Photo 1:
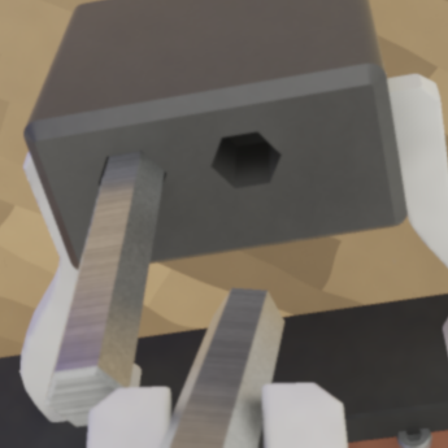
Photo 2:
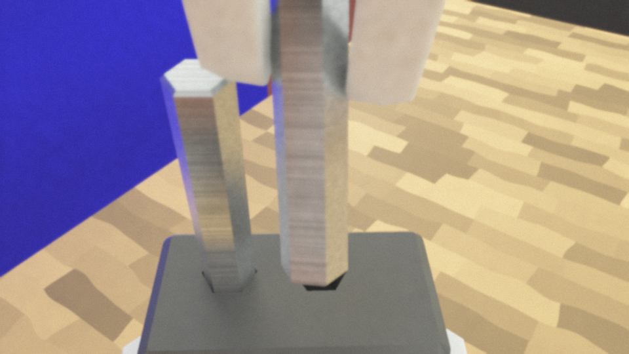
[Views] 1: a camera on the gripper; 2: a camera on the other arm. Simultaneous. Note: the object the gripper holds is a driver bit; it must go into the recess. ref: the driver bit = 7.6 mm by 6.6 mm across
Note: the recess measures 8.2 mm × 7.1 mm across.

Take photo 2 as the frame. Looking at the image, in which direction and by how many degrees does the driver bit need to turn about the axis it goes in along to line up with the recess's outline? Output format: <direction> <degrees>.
counterclockwise 12
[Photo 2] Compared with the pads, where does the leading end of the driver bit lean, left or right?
Right
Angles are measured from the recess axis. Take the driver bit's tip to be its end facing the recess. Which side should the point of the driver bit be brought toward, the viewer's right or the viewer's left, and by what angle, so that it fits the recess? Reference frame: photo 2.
The viewer's left, 3°
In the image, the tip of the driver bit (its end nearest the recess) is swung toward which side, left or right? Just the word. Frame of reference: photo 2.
right
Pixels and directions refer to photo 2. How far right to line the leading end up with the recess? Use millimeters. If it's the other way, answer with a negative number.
0.7
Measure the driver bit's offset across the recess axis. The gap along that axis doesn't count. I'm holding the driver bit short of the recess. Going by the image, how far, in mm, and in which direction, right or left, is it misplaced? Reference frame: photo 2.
0.7 mm, left
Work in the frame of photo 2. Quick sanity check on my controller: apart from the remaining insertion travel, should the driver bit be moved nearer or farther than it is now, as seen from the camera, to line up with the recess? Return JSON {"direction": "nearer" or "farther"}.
{"direction": "farther"}
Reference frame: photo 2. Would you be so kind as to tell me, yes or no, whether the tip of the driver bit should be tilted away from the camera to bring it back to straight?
Yes
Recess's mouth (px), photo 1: [246, 160]
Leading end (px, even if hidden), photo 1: [249, 317]
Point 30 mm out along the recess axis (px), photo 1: [239, 350]
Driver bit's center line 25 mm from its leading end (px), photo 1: [213, 431]
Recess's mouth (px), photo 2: [320, 270]
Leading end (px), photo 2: [314, 270]
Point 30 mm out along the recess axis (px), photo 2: [328, 101]
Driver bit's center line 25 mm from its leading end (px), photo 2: [308, 42]
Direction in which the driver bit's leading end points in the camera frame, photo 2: [0.02, 0.93, 0.37]
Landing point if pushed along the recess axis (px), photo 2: [312, 334]
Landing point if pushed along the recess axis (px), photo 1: [250, 234]
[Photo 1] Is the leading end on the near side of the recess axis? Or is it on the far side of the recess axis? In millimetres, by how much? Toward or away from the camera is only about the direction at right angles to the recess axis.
Far side, 10.4 mm
